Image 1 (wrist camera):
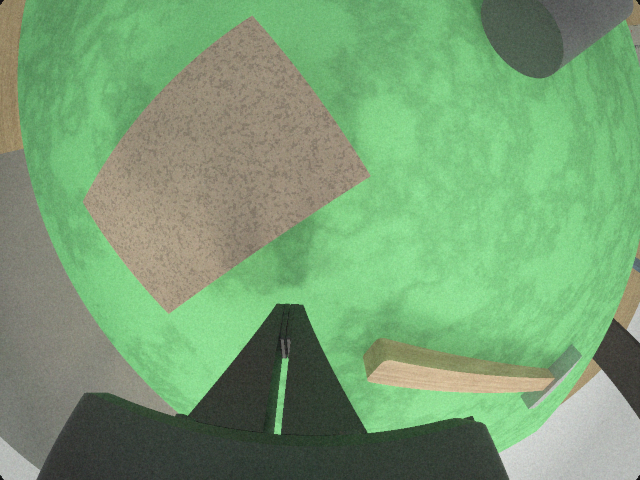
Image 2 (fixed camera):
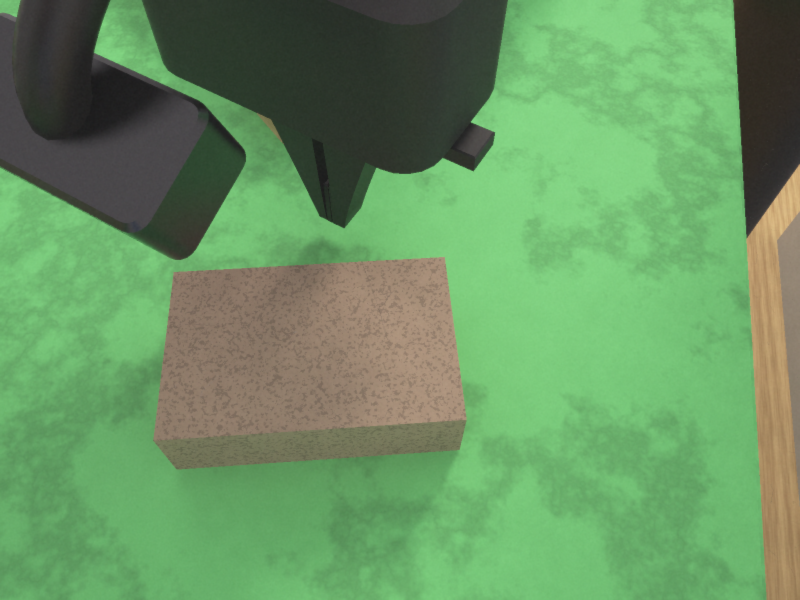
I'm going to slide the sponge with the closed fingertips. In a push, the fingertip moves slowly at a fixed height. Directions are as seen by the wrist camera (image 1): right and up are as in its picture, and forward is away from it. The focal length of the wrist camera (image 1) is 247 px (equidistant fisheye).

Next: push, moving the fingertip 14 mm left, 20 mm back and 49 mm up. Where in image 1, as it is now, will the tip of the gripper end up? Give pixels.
(246, 195)

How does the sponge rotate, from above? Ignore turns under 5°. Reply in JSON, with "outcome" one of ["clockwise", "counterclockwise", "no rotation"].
{"outcome": "counterclockwise"}
